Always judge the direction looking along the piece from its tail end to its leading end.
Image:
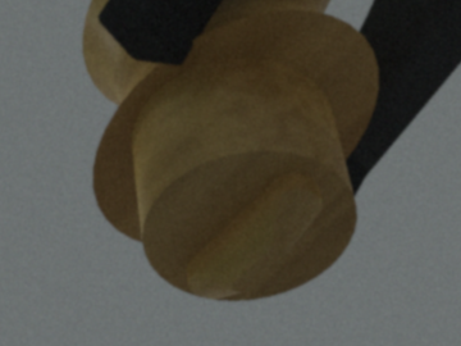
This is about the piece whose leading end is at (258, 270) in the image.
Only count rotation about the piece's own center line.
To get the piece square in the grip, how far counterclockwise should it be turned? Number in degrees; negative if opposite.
20
